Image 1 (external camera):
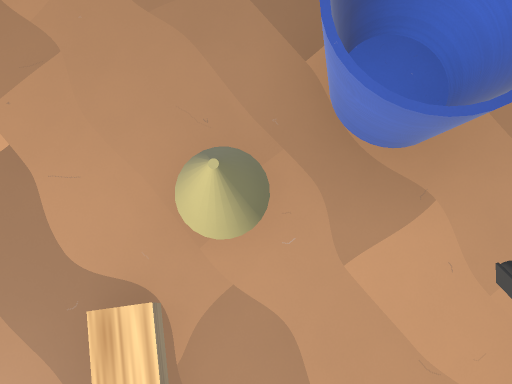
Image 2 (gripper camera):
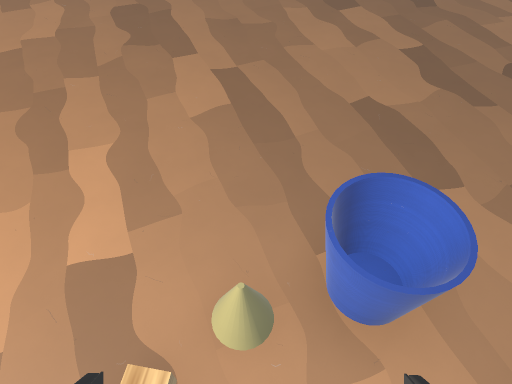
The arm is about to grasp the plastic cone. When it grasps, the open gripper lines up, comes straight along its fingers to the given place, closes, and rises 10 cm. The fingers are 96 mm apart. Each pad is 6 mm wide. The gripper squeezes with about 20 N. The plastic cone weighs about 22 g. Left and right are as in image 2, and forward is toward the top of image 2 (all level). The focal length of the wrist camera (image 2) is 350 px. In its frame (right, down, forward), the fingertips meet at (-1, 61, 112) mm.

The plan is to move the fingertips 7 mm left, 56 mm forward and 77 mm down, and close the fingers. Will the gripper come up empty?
Yes.
